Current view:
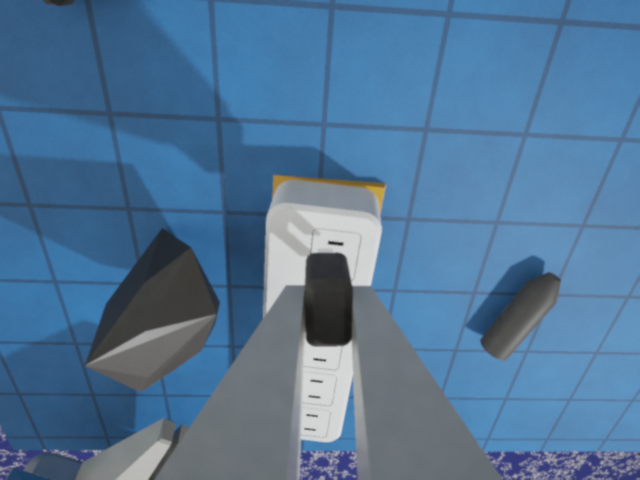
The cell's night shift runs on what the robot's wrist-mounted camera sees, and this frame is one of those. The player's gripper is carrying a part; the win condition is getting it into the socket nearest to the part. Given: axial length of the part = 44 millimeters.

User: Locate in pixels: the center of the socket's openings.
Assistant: (334, 255)
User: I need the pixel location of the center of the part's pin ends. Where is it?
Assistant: (325, 263)
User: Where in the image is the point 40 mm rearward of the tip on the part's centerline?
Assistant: (328, 312)
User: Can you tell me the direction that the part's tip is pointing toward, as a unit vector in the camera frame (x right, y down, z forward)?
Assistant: [-0.02, -0.35, 0.94]
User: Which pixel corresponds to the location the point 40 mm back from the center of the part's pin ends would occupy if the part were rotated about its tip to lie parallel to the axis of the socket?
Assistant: (319, 331)
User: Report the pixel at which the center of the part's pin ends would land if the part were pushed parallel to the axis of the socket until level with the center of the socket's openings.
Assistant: (326, 255)
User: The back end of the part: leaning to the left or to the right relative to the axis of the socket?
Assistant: right
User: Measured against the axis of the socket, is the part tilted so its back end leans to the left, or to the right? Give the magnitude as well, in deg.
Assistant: right, 4°
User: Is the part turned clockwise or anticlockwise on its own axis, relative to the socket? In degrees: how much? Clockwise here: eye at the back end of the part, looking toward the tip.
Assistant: anticlockwise, 6°
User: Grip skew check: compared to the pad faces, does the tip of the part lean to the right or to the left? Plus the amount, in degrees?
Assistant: left, 2°
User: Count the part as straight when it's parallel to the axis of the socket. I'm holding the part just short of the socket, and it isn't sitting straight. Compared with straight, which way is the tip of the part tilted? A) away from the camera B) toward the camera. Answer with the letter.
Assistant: A
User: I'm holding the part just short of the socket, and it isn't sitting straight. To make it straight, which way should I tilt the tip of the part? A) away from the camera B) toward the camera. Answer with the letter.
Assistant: B
